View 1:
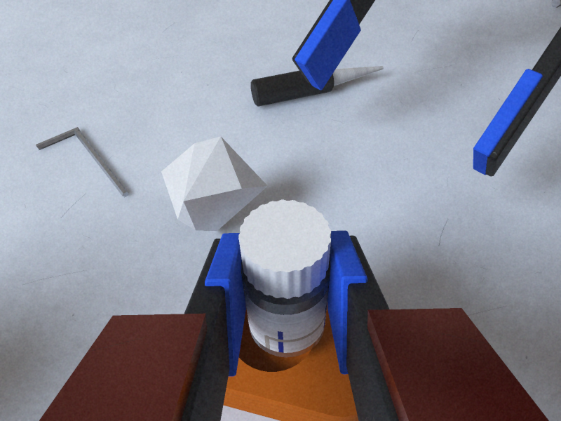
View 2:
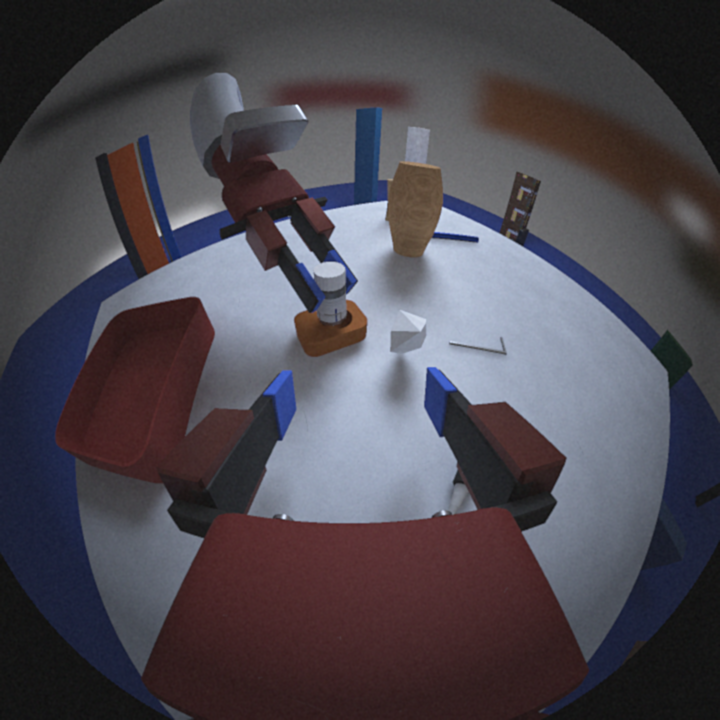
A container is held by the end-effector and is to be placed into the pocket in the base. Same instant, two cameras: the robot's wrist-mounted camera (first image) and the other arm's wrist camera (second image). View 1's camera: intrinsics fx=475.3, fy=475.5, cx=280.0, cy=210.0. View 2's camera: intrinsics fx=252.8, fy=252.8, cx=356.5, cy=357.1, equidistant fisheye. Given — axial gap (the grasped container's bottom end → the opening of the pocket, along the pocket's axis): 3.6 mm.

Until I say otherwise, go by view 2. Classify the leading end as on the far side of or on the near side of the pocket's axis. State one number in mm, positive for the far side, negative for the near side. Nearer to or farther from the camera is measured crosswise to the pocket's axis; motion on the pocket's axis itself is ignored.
-3

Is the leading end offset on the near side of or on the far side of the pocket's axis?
near side

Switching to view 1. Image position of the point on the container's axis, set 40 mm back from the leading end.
(285, 251)

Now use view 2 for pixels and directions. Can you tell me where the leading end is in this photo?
(331, 317)

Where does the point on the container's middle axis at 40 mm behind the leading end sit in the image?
(329, 277)

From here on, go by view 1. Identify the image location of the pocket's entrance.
(272, 330)

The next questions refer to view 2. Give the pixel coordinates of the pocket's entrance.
(336, 317)

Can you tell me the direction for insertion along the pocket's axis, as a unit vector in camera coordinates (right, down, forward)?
[-0.02, 0.64, 0.77]

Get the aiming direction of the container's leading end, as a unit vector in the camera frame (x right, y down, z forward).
[-0.02, 0.64, 0.77]

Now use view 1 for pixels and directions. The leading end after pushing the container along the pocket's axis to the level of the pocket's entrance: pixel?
(287, 329)

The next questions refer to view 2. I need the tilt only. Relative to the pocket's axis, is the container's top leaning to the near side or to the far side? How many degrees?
0.0°

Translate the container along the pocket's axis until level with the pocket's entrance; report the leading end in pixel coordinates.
(332, 320)

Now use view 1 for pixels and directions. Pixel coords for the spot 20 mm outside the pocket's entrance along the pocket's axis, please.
(270, 298)

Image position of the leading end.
(287, 324)
